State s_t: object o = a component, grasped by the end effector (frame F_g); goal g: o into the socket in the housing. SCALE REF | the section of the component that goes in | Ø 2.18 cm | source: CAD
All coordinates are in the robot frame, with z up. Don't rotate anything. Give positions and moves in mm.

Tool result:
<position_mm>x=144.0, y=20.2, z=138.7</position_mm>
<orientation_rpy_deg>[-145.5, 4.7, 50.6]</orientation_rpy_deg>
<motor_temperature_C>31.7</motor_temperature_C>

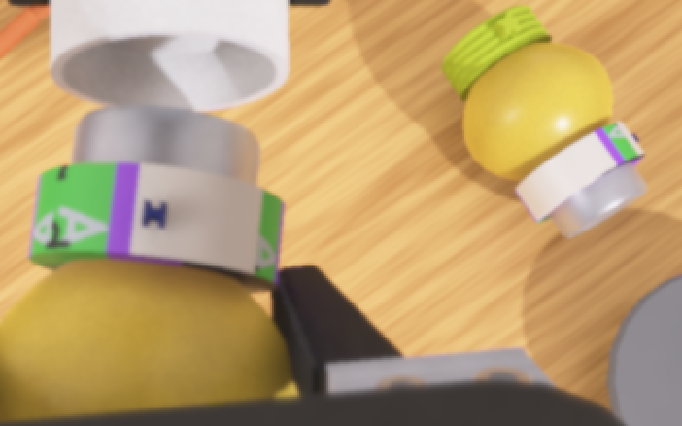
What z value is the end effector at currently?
138.7 mm
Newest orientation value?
[-145.5, 4.7, 50.6]
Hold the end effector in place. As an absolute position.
x=144.0, y=20.2, z=138.7
